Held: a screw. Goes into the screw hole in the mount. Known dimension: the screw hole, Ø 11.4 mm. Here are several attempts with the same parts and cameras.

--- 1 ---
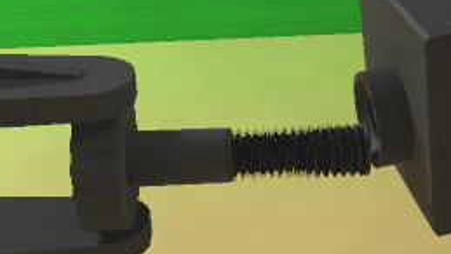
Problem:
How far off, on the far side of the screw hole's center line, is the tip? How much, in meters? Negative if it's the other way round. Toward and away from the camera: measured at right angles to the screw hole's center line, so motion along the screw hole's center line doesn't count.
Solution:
-0.0003
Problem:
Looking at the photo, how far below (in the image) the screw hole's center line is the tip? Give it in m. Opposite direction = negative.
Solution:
0.0052

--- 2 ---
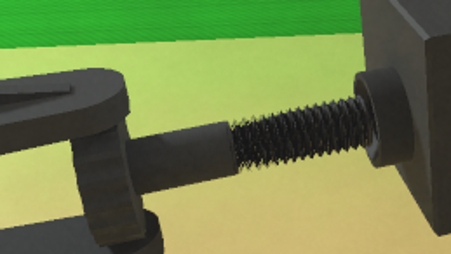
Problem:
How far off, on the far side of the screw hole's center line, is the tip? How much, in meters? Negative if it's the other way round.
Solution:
0.0000
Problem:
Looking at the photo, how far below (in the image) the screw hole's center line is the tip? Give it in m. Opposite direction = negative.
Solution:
0.0000

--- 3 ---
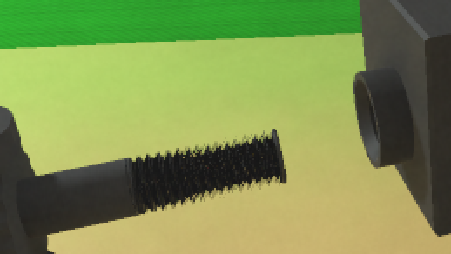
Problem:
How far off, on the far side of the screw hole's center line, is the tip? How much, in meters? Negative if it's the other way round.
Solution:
-0.0050
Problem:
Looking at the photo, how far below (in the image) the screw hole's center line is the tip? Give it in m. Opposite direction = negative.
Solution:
0.0031

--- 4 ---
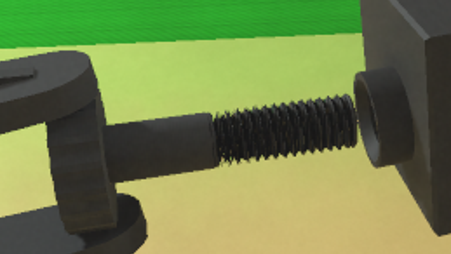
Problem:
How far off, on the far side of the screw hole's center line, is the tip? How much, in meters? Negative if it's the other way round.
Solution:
-0.0026
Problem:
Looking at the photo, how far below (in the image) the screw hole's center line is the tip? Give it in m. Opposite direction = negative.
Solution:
-0.0005

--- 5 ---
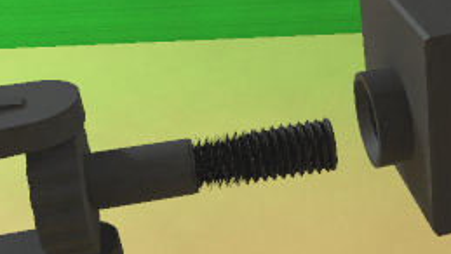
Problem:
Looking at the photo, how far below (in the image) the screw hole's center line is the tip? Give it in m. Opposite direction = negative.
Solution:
0.0029
